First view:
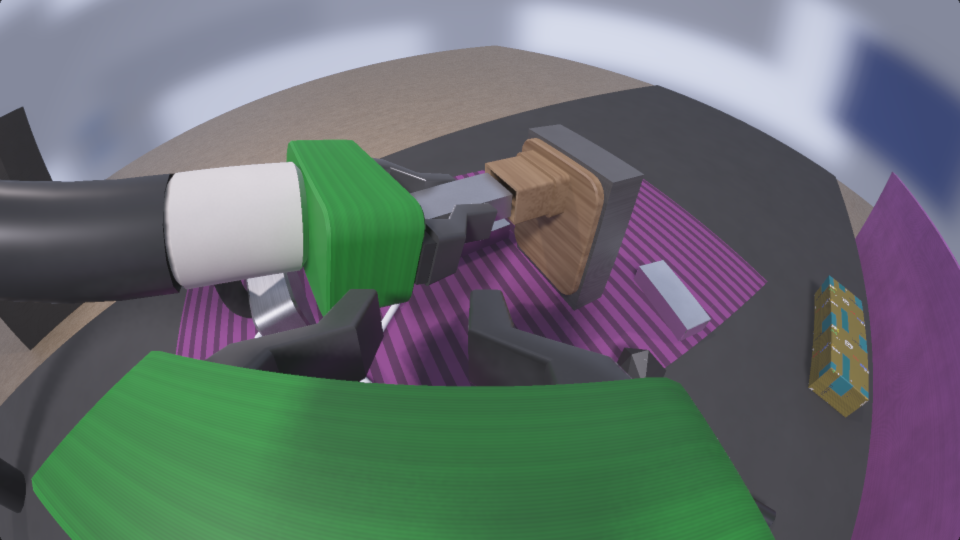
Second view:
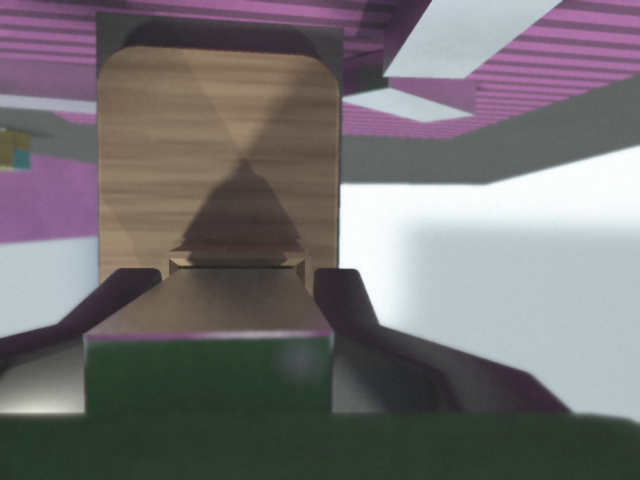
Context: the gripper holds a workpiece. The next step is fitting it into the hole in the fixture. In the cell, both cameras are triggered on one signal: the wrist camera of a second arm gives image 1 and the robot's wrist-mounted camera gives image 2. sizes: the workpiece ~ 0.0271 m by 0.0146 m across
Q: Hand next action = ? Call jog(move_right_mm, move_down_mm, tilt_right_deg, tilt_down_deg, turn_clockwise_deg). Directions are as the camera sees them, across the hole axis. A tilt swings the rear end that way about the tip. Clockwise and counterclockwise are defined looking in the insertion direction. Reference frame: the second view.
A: jog(0.2, 0.3, 0, 0, 0)
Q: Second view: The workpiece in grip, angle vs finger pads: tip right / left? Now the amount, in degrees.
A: left, 7°
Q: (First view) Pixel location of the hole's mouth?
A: (499, 192)
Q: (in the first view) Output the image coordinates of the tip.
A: (499, 193)
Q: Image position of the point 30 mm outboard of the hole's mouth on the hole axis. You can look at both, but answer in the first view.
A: (451, 206)
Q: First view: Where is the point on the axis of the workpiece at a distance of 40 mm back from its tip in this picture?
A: (434, 212)
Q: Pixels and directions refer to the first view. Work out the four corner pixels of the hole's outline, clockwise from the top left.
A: (487, 169), (514, 192), (512, 217), (487, 193)
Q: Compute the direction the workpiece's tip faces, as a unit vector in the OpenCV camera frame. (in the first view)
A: [0.88, -0.33, 0.34]
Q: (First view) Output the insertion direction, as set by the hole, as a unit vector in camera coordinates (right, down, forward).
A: [0.88, -0.32, 0.34]
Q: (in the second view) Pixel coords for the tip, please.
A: (237, 298)
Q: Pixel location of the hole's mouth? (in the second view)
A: (238, 299)
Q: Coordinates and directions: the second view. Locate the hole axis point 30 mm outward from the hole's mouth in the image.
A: (231, 328)
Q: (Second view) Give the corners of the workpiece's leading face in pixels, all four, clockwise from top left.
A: (182, 270), (291, 270), (290, 325), (182, 327)
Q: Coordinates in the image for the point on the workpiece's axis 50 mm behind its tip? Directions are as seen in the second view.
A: (222, 358)
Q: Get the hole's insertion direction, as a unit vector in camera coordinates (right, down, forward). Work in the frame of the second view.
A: [-0.13, -0.06, 0.99]
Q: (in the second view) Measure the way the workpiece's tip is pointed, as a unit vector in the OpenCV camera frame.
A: [-0.13, -0.05, 0.99]
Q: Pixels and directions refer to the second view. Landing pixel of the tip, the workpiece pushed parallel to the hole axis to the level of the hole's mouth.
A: (237, 298)
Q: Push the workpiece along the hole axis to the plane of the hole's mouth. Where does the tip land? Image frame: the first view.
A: (499, 193)
